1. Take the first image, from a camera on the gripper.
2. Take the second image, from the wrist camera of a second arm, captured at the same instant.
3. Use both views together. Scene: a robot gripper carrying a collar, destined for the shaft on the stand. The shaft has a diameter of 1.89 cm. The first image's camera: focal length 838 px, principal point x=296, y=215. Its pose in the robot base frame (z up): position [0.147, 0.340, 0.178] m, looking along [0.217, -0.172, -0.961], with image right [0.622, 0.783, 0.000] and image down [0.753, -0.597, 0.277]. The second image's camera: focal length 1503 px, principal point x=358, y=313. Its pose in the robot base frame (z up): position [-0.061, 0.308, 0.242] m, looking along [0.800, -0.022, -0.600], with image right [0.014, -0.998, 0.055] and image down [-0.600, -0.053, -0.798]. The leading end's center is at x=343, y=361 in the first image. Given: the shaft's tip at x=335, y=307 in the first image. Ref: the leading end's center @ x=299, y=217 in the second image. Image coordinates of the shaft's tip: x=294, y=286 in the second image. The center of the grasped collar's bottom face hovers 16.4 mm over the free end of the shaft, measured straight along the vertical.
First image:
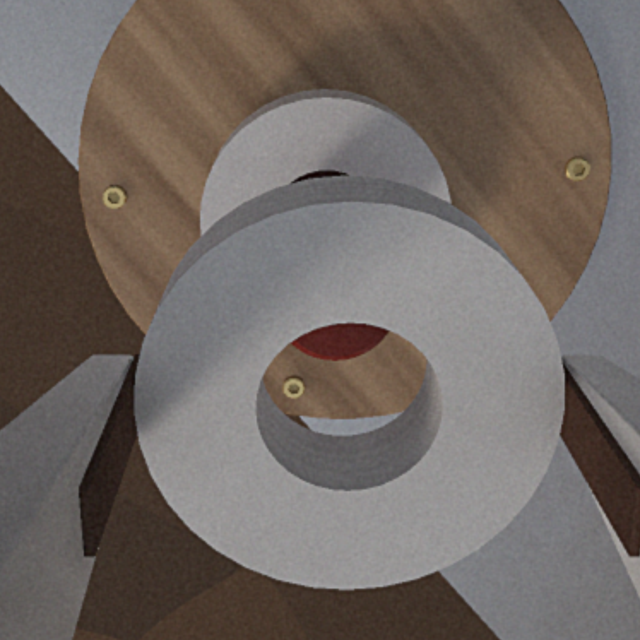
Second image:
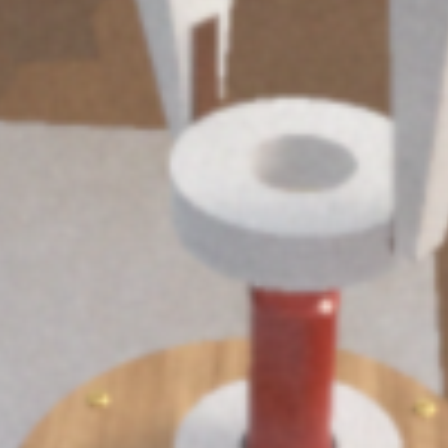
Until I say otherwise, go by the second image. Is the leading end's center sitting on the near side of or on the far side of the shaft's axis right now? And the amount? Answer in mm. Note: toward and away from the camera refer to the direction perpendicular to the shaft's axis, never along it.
1 mm to the far side
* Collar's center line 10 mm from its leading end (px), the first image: x=347, y=398
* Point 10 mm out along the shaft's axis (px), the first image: x=339, y=335
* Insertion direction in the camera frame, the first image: [0.00, -0.28, 0.96]
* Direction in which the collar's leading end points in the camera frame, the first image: [0.00, -0.28, 0.96]
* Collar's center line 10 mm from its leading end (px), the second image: x=300, y=174
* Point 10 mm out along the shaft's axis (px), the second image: x=296, y=246
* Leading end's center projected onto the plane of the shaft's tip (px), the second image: x=296, y=283
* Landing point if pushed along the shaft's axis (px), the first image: x=337, y=313
